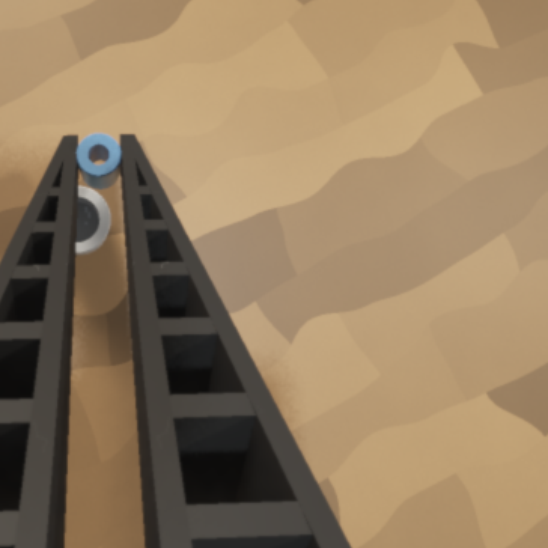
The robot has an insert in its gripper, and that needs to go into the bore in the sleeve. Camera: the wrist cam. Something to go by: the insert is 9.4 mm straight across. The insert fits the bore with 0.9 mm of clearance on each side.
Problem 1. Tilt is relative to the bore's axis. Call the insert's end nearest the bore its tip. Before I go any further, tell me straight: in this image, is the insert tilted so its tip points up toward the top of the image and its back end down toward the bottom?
No
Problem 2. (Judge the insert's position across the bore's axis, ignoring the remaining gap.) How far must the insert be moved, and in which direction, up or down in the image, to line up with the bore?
11 mm down
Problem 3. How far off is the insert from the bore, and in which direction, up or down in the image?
11 mm up
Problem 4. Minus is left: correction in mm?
-6 mm
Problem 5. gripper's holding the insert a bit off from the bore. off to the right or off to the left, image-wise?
to the right
